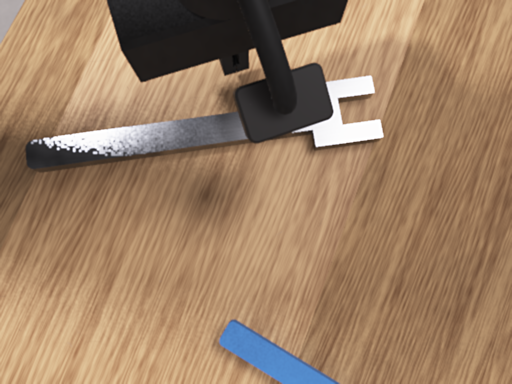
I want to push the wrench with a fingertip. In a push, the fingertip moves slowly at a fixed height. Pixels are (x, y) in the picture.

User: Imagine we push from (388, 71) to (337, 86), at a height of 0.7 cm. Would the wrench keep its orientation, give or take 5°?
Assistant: Yes.
